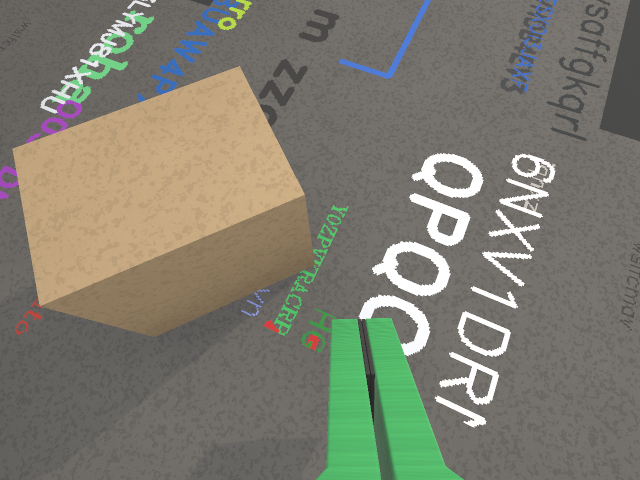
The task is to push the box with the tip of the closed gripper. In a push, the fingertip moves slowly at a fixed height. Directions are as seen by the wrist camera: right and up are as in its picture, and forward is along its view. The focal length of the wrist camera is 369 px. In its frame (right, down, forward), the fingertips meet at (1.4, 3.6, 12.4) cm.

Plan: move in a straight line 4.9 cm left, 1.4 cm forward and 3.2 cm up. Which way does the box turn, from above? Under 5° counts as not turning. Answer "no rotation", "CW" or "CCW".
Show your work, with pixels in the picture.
The push goes from (361, 345) to (225, 248).
In the picture, it goes mostly left.
The center of mass is at (192, 217). Projected to the push's height, it's at (197, 223).
The push's line passes through the center of mass.
Pushing left, through the center of mass, slides it with almost no turn.
Answer: no rotation
